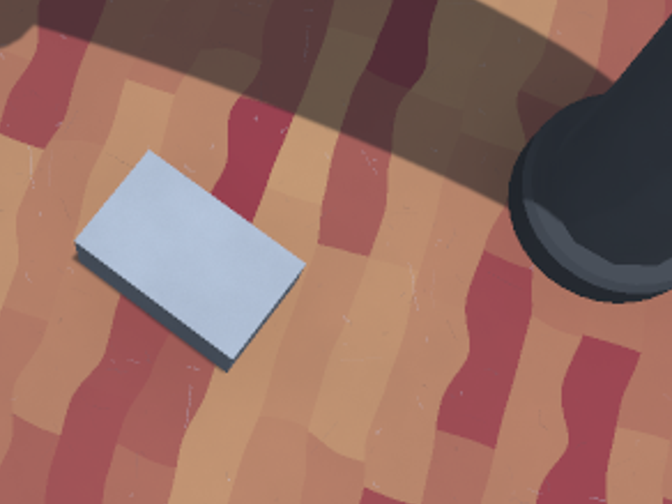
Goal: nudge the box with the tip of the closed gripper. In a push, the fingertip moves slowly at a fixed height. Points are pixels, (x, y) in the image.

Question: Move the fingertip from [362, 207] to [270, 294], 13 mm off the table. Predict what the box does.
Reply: It slides, and turns clockwise by about 20° (seen from above).
